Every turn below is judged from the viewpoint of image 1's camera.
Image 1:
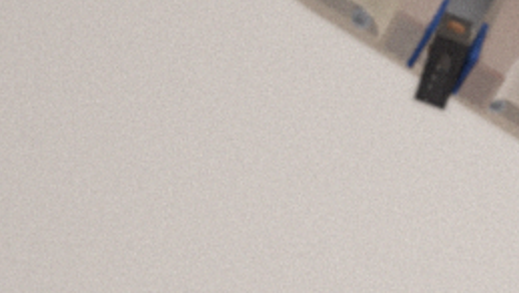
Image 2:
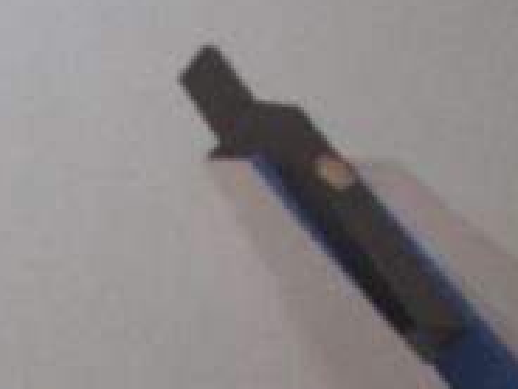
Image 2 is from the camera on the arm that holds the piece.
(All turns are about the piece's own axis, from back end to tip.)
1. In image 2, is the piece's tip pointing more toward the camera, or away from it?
away
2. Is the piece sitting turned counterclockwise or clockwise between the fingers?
counterclockwise
